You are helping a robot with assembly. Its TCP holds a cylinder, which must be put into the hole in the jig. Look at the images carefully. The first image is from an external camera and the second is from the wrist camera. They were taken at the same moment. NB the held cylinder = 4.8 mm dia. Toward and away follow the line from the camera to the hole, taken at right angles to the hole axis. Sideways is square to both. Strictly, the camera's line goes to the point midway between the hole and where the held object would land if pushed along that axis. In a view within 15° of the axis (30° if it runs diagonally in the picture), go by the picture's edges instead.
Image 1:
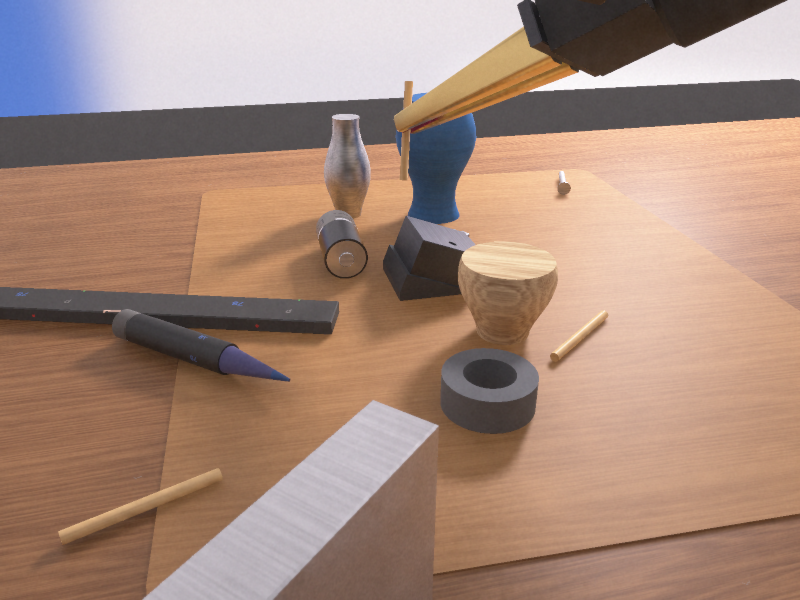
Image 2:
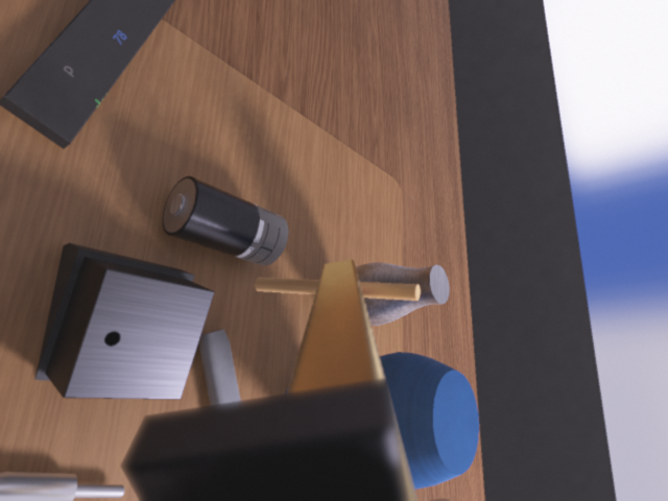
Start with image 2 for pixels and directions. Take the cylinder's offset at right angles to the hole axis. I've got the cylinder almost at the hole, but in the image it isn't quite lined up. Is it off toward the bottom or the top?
top
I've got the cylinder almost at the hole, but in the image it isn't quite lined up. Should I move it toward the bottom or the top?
bottom
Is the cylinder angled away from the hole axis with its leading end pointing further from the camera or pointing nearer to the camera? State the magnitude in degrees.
12.4 degrees nearer
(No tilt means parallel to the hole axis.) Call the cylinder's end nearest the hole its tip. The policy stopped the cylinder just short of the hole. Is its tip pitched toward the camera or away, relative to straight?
Its tip is pitched toward the camera.
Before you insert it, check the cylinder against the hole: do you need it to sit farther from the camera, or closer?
Closer
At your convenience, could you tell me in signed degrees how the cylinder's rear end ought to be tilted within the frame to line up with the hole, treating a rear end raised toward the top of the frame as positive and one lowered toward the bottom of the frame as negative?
-17.1°
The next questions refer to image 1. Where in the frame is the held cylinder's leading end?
[403, 180]
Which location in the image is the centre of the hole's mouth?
[452, 243]
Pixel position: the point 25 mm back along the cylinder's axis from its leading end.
[405, 136]
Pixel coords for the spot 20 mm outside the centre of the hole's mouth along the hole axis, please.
[466, 211]
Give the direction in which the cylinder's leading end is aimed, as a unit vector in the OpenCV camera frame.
[-0.05, 0.98, 0.17]
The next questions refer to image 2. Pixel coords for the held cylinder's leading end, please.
[258, 284]
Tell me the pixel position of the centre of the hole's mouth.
[112, 338]
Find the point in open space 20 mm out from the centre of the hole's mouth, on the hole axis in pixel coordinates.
[138, 359]
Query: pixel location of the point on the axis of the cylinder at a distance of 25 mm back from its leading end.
[323, 287]
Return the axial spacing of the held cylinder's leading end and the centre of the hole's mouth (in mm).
19
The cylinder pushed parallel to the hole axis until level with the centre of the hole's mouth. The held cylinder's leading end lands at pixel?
[229, 272]
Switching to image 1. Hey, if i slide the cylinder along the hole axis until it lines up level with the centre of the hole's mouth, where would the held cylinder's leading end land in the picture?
[392, 209]
